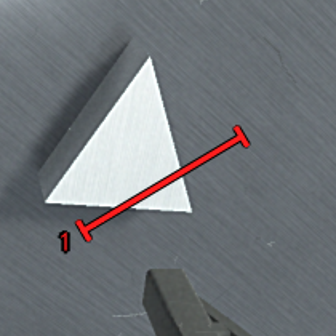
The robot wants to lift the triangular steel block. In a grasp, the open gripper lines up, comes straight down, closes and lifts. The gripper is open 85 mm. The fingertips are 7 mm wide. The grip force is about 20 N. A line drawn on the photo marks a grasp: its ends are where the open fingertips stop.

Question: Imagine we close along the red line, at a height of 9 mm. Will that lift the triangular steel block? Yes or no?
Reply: No
